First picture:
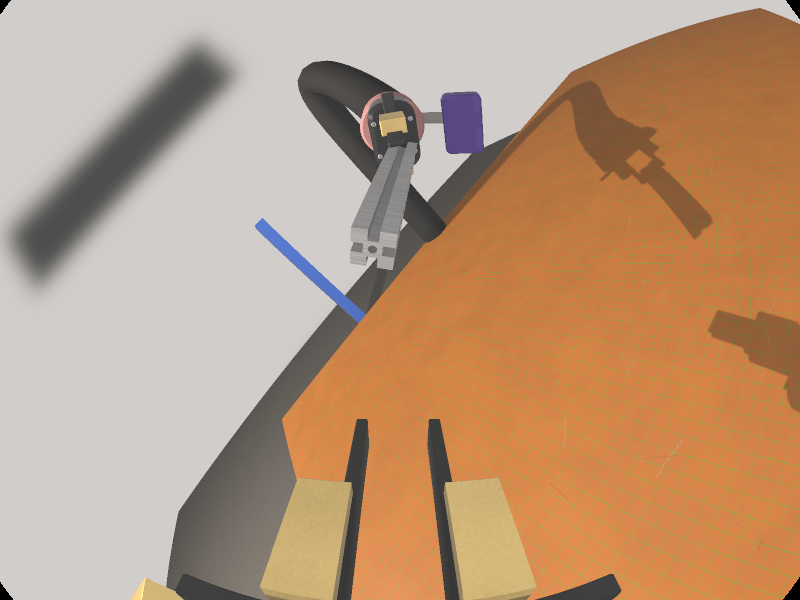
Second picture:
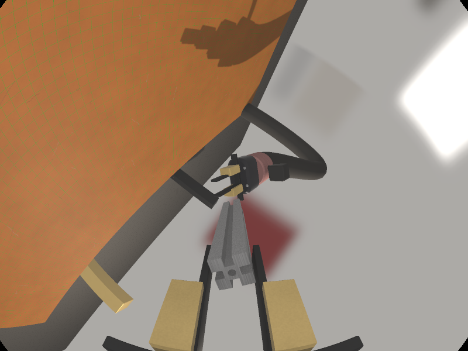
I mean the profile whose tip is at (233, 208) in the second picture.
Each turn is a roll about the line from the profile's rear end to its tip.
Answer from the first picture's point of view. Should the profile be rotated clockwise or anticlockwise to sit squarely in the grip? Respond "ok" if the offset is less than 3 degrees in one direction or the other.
anticlockwise
